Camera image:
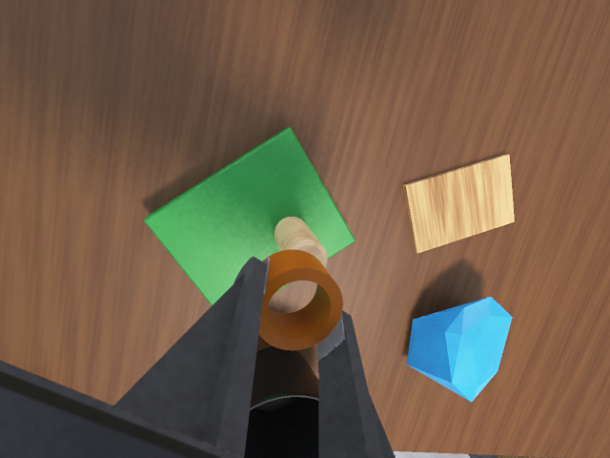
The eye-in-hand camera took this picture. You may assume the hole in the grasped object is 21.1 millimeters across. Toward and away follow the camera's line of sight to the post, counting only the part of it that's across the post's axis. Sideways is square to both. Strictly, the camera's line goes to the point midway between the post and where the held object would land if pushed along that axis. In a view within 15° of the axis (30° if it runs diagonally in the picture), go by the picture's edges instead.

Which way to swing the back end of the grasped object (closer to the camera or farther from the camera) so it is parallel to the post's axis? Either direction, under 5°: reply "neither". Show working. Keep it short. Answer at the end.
Leading end at (289, 287)
10 mm back along its center line: (294, 300)
If it were straight, that would be at (293, 299)
The difference has a component of 1.5 px farther from the camera
At about 2.66 px/mm, that's 1.5 / 2.66 = 0.6 mm
Its back end leans asin(0.6 / 10) = 3° that way, so its leading end points closer to the camera
Final answer: neither

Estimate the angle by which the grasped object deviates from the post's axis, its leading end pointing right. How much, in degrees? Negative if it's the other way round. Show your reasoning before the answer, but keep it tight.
Leading end at (289, 287)
10 mm back along its center line: (294, 300)
If it were straight, that would be at (293, 299)
The difference has a component of 0.9 px right
At about 2.98 px/mm, that's 0.9 / 2.98 = 0.3 mm
Its back end leans asin(0.3 / 10) = 2° that way, so its leading end points left
Final answer: -2
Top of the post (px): (307, 261)
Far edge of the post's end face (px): (314, 275)
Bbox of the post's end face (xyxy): [291, 245, 324, 277]
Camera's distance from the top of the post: 15.5 cm
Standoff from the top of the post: 23.8 mm
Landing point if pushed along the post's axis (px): (280, 264)
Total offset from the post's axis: 11.7 mm
